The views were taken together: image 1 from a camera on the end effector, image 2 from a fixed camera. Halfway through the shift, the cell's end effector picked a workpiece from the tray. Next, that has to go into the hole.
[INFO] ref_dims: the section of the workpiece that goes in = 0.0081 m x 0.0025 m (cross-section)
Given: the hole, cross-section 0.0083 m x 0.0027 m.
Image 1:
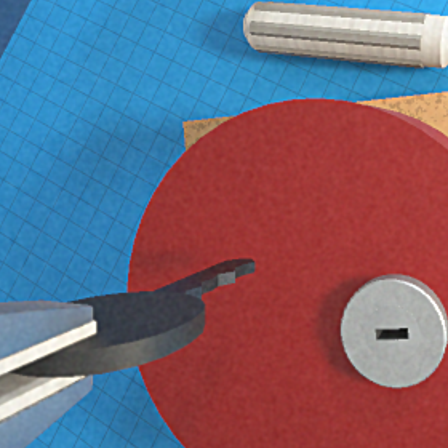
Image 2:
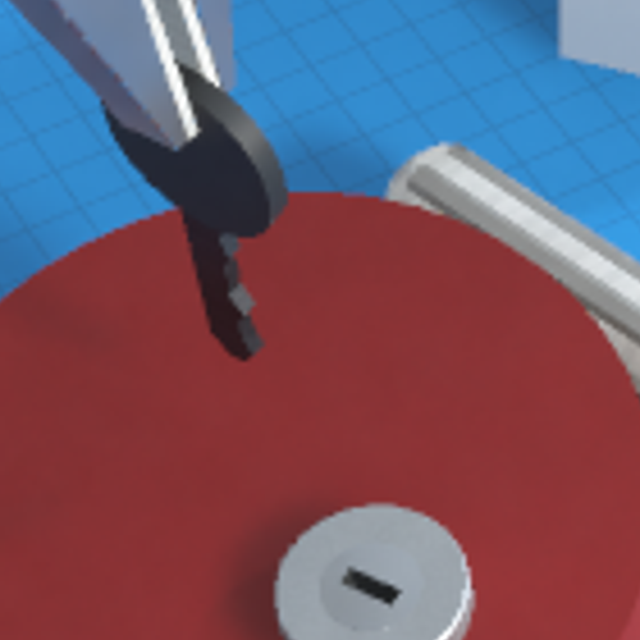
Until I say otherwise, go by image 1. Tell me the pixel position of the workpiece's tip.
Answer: (247, 263)
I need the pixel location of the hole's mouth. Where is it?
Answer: (392, 334)
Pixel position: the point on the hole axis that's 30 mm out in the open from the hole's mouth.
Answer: (355, 395)
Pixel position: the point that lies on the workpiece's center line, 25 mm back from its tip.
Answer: (183, 293)
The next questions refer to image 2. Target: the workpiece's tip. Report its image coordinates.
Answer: (241, 351)
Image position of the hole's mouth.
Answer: (370, 586)
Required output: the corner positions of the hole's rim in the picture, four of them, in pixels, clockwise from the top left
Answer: (350, 567), (402, 590), (391, 606), (339, 582)
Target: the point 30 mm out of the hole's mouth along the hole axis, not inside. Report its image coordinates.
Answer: (341, 461)
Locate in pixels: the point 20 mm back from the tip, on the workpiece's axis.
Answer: (220, 261)
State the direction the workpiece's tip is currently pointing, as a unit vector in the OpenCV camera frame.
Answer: [0.10, 0.43, 0.89]
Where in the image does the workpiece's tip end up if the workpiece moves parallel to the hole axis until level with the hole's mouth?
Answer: (249, 382)
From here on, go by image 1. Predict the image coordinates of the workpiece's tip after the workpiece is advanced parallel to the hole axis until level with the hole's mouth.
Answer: (261, 256)
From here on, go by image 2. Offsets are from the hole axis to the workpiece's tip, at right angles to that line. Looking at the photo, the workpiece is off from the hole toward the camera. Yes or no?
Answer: No
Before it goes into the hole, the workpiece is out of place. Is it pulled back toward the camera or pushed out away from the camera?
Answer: Pushed out
